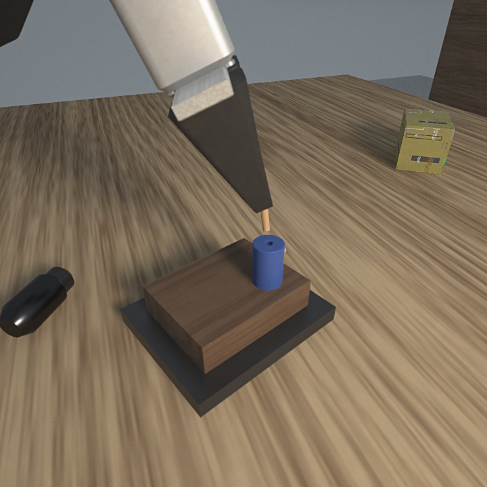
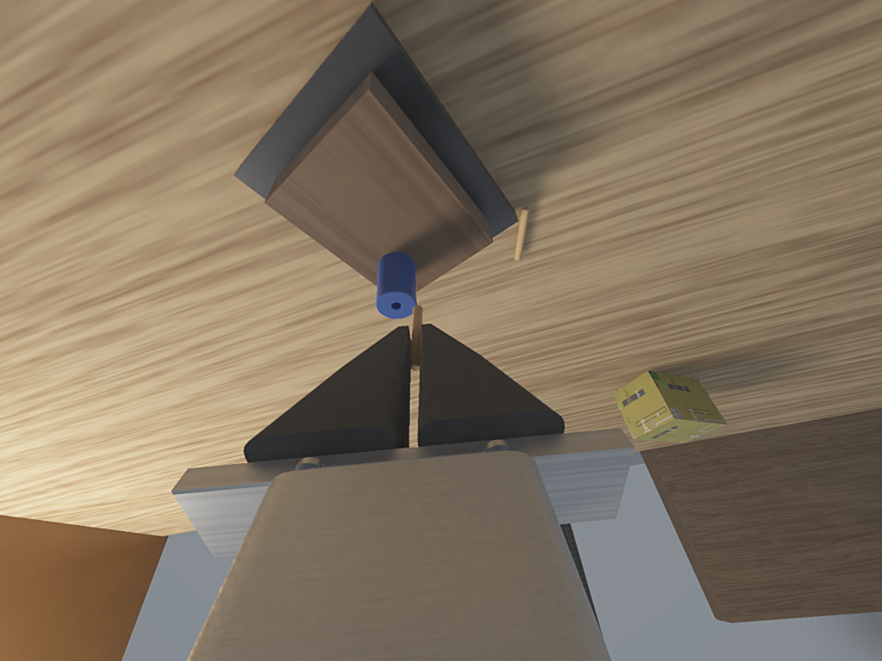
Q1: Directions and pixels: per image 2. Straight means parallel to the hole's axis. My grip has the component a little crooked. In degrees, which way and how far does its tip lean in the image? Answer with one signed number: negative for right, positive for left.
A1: -3°

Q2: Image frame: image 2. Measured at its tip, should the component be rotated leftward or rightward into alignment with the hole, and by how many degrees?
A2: Leftward, 3°

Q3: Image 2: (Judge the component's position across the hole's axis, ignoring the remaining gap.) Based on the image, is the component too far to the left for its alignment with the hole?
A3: No

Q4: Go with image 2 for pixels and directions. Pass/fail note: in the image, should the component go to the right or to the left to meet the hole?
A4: To the left

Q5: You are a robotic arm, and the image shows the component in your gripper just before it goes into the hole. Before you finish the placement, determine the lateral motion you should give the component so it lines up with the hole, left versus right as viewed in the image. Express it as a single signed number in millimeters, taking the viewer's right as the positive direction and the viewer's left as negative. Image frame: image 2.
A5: -9.1 mm

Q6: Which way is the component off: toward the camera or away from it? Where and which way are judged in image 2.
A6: Toward the camera, 1.0 mm.

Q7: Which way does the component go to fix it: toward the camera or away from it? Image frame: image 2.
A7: Away from the camera, 1.0 mm.

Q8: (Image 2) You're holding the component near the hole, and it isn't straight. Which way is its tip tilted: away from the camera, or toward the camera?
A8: away
